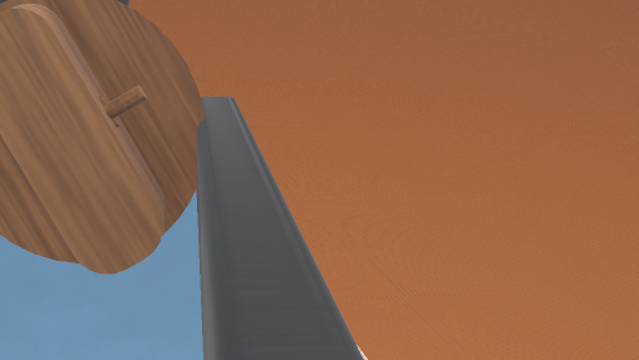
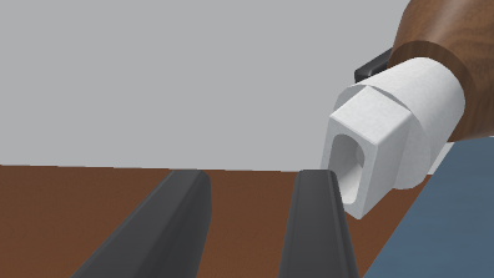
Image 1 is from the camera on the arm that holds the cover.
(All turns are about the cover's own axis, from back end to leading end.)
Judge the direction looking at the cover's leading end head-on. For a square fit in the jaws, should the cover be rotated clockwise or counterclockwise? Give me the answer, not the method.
Counterclockwise
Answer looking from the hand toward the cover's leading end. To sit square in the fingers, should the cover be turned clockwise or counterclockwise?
Clockwise
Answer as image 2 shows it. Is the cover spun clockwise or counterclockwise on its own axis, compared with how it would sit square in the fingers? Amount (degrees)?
Clockwise, 30°
